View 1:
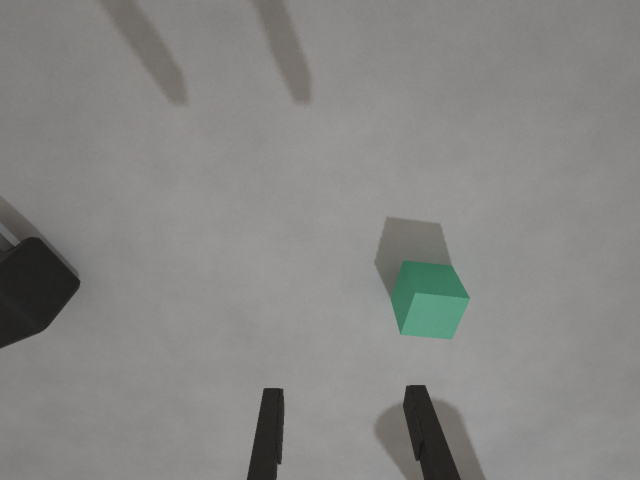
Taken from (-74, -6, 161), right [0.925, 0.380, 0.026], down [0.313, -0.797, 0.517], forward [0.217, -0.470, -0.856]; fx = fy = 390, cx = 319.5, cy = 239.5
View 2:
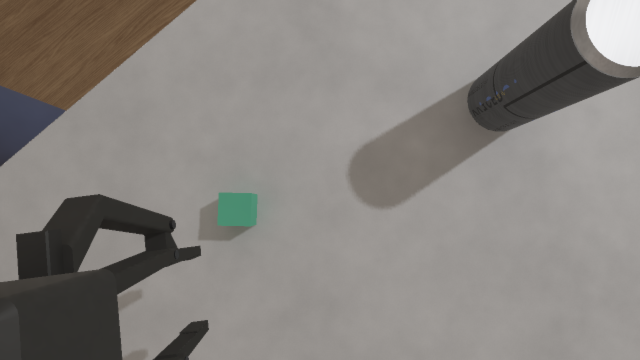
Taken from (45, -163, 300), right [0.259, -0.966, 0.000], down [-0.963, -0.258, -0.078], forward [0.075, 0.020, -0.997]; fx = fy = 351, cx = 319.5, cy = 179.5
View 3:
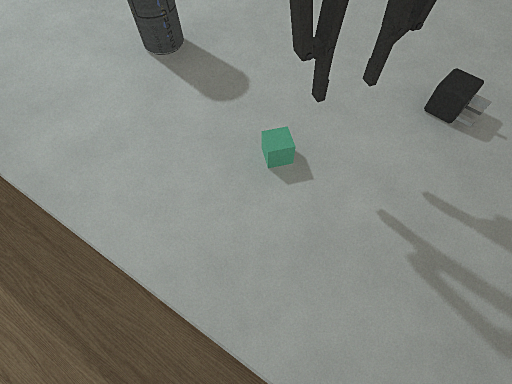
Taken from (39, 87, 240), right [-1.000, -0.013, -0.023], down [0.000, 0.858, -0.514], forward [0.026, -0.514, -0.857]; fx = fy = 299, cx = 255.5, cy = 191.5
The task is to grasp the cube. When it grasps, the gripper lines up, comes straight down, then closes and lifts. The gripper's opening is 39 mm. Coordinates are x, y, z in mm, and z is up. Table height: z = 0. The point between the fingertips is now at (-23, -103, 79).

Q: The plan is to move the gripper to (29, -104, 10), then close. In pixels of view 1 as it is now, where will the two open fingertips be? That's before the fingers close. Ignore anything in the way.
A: (387, 304) and (463, 302)

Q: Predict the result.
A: It's held firmly, and lifts cleanly.
